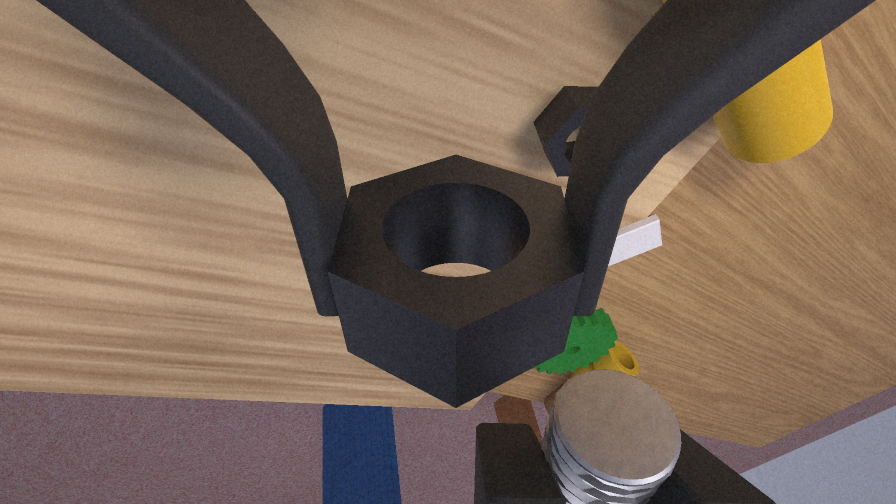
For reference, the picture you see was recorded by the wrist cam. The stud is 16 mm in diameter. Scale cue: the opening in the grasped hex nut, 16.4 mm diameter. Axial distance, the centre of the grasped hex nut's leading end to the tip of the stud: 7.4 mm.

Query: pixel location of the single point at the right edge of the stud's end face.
(678, 437)
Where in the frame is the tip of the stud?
(617, 419)
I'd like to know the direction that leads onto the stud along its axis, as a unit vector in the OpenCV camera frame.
[-0.02, 0.73, 0.69]
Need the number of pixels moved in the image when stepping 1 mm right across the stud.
8.6
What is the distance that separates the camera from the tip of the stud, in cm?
6.7 cm
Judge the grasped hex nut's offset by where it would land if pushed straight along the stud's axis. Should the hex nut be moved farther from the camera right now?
No
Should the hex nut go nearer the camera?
Yes
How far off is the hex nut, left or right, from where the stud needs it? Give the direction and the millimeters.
22.7 mm left
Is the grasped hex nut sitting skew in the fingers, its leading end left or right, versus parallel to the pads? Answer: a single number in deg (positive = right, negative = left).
0
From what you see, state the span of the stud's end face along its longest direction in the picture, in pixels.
129 px
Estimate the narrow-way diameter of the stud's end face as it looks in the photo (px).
98 px
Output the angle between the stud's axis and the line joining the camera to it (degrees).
34°
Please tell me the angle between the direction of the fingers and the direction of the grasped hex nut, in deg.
0°
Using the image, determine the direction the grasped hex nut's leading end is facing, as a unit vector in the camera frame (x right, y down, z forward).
[0.00, 0.73, 0.68]
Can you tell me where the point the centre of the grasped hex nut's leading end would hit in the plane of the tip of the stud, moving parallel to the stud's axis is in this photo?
(454, 340)
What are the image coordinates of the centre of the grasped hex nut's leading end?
(455, 306)
